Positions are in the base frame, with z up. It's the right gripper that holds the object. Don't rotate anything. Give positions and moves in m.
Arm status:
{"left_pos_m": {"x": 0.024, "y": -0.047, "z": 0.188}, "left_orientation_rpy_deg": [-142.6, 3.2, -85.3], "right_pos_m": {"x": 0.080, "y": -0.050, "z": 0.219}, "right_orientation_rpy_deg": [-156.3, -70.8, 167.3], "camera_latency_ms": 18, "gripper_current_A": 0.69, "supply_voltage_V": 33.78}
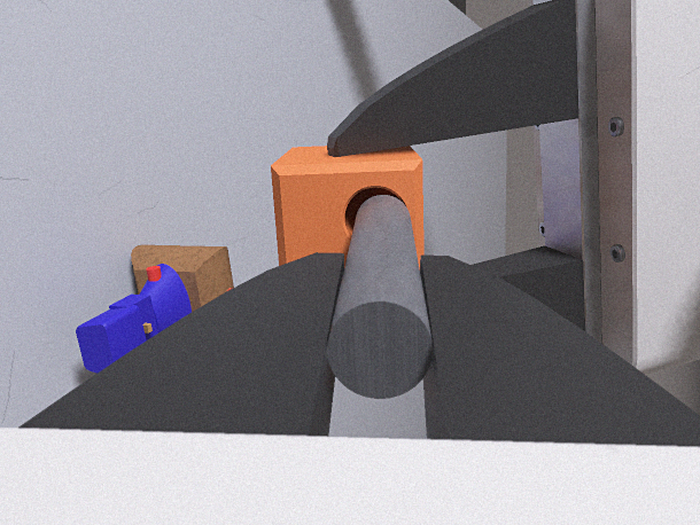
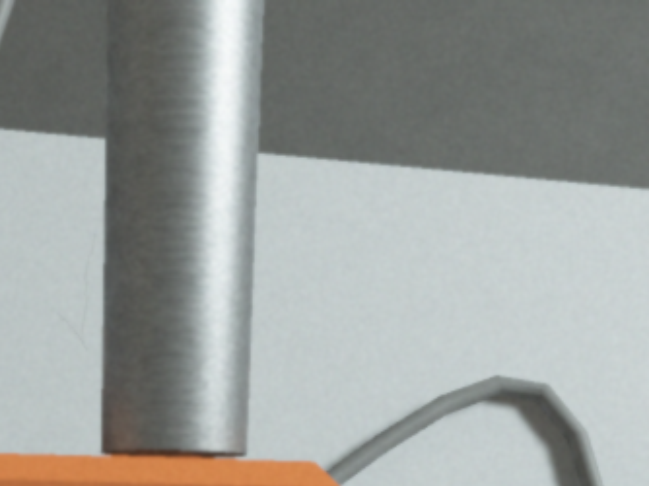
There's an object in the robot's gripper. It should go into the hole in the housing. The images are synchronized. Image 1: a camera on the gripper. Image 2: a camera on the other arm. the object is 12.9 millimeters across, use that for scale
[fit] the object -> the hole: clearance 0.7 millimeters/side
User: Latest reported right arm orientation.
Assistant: [-156.3, -70.8, 167.3]
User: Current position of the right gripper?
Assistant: {"x": 0.080, "y": -0.050, "z": 0.219}
